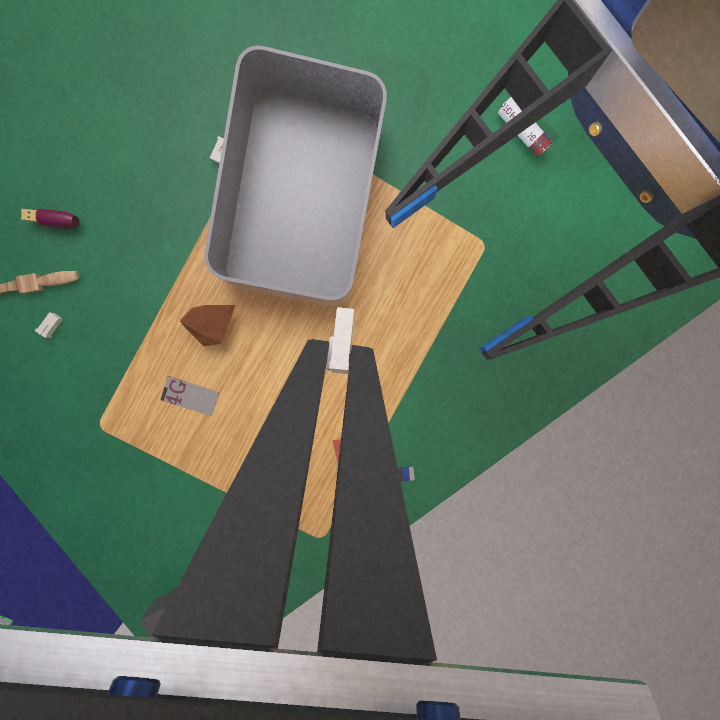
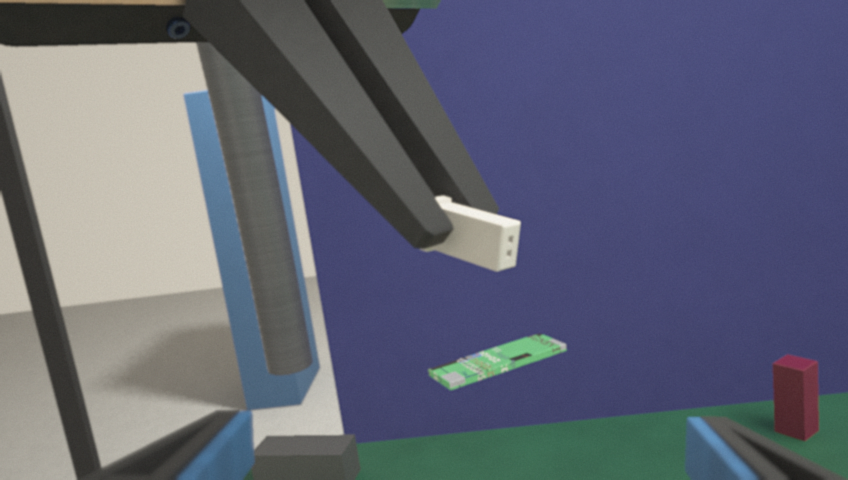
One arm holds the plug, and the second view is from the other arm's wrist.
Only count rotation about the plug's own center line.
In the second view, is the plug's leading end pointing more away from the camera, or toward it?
toward
